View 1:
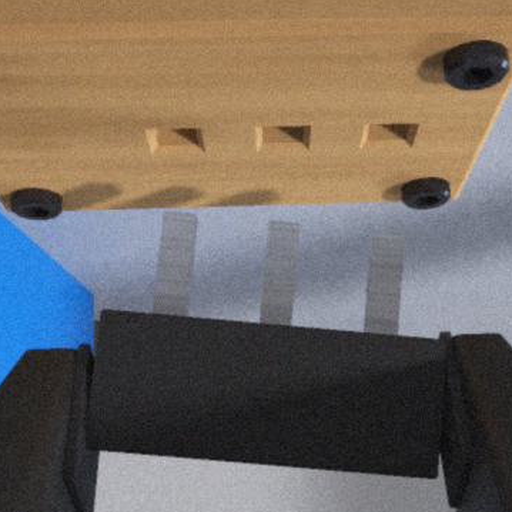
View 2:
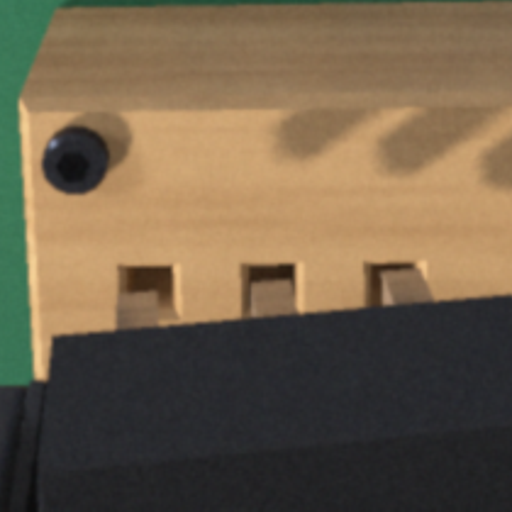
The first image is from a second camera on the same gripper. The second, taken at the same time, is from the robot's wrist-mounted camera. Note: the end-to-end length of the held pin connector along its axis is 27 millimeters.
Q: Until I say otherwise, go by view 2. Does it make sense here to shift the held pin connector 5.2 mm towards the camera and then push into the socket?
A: No. That move goes the wrong way. Swing the held pin connector's tail end 7 deg left and 7 deg away from the camera, pivoting on its leading end. Shift the held pin connector 5.2 mm away from the camera. Then slide it straight in.
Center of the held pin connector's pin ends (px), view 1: [284, 225]
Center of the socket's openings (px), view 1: [283, 139]
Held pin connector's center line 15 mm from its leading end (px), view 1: [273, 353]
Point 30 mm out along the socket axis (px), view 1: [294, 401]
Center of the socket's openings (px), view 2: [272, 290]
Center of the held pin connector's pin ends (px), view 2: [271, 300]
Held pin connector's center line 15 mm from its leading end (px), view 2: [292, 411]
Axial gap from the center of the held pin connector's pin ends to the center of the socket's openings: 8.4 mm
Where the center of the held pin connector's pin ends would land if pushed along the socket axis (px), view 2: [272, 241]
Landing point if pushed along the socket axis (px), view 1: [282, 159]
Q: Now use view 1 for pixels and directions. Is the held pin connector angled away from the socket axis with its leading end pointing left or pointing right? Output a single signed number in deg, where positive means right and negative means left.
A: 7
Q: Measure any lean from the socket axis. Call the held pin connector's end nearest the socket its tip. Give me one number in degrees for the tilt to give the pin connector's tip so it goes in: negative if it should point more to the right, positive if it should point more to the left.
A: +7°
